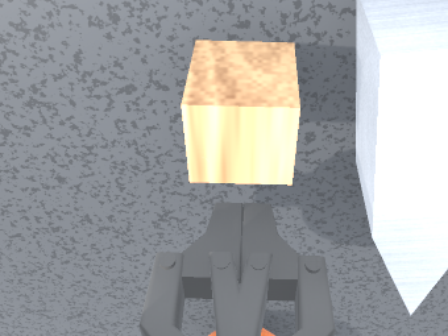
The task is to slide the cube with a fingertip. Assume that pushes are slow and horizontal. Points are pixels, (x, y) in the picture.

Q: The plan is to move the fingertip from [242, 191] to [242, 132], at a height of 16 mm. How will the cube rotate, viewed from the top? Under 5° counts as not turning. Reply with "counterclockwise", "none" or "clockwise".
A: none
